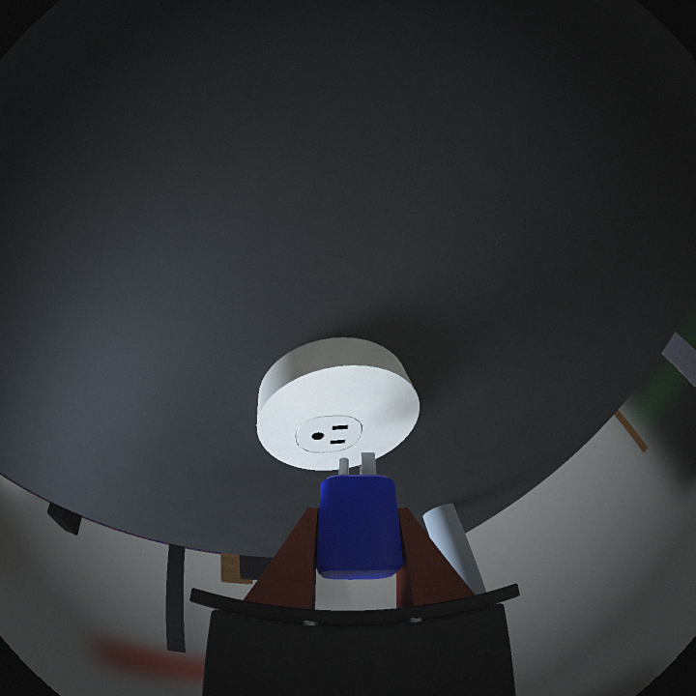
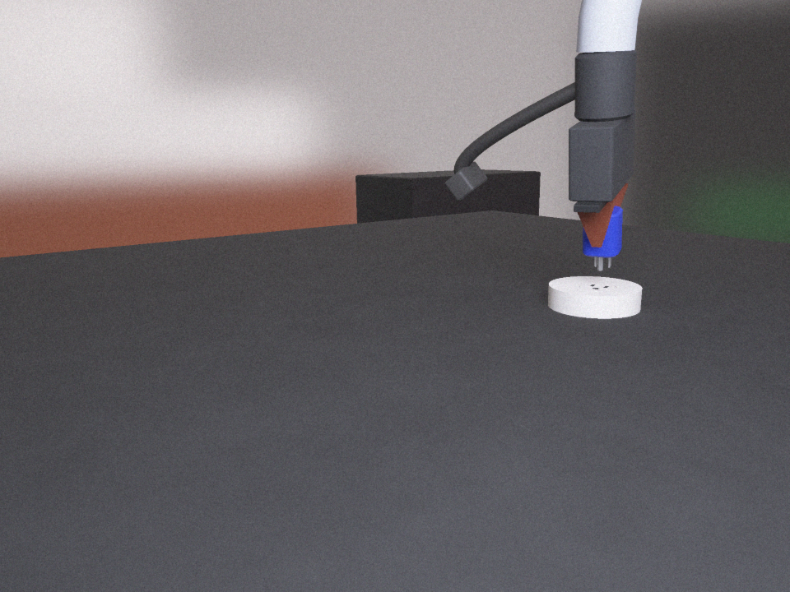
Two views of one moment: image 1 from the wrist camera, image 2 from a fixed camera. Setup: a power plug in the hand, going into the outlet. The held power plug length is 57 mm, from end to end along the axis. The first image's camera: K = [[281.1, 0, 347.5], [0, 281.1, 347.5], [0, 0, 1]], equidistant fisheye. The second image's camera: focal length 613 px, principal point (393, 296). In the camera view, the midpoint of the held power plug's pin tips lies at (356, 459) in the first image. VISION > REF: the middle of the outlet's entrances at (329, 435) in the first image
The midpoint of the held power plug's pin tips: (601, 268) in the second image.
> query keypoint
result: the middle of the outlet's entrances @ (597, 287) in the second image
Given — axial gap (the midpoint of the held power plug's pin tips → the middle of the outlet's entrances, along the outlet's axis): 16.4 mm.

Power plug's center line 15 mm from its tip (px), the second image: (602, 253)
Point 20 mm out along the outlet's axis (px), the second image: (599, 266)
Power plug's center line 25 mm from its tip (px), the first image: (357, 506)

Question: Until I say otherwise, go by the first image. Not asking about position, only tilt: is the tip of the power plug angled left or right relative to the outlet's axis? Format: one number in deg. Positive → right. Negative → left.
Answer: 10.4

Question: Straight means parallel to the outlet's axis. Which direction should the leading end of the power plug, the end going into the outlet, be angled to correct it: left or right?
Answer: left
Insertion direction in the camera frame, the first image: [-0.18, -0.58, 0.79]
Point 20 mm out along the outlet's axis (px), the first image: (335, 468)
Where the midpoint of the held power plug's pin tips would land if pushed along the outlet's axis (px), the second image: (600, 284)

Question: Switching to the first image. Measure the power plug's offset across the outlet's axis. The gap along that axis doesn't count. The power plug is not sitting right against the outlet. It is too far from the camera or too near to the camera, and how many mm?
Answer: Too far from the camera, by 1.9 mm.

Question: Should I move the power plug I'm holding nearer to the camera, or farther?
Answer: I should move it nearer.
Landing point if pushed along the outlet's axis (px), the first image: (349, 433)

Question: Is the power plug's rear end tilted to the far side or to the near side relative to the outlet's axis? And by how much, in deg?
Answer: Near side, 1.8 degrees

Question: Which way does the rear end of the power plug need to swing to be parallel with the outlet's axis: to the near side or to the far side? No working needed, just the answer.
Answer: Far side

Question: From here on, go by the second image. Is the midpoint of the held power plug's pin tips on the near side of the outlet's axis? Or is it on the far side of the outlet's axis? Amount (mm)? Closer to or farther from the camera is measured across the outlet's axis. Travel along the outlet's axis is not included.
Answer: Far side, 10.6 mm

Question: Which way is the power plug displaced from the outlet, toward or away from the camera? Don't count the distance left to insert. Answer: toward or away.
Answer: away

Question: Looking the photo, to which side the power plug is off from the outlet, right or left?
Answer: Right
